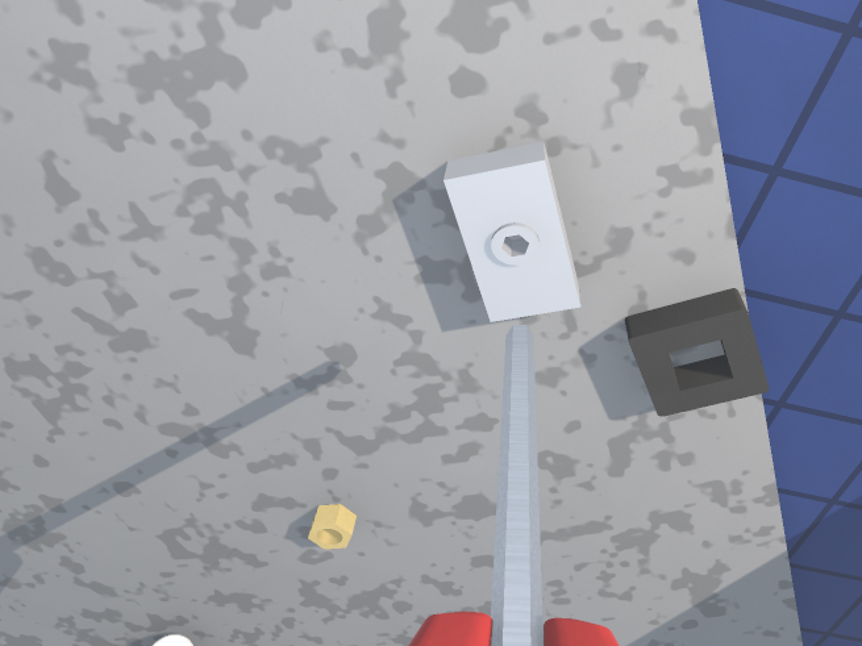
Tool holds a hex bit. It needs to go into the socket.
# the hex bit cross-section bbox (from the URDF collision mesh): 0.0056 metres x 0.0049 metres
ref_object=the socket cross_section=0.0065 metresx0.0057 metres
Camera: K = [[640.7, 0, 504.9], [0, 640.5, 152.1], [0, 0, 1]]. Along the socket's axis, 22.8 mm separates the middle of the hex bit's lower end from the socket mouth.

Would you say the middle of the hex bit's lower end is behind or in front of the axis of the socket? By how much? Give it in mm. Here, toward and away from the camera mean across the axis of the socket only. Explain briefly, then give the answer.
Tip at (519, 335), socket at (515, 245)
Gap along the axis ≈ 22.8 mm
Pushed straight in, it lands at (521, 265)
Its miss has a component of 19.5 px away from the viewer
Scale that way ≈ 3.52 px/mm
Offset = 19.5 / 3.52 = 5.5 mm
=> Behind, 5.5 mm
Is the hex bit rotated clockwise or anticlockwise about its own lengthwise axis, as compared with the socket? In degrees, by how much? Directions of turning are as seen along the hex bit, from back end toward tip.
Clockwise, 14 degrees
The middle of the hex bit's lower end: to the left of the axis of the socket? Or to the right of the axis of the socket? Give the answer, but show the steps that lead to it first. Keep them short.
Tip at (519, 335), socket at (515, 245)
Gap along the axis ≈ 22.8 mm
Pushed straight in, it lands at (521, 265)
Its miss has a component of 6.2 px to the right
Scale that way ≈ 4.33 px/mm
Offset = 6.2 / 4.33 = 1.4 mm
=> Right
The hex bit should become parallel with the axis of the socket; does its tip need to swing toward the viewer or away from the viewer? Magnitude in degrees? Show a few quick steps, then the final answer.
If it were straight, the hex bit would be seen about 43° from end-on
It's seen about 28° from end-on
Its back end leans 43 - 28 = 15° toward the viewer, so its tip points away from the viewer
=> Toward, 15 degrees
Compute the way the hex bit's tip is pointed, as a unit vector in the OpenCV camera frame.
[0.03, -0.22, 0.98]
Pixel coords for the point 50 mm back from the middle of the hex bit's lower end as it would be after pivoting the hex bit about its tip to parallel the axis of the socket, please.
(515, 605)
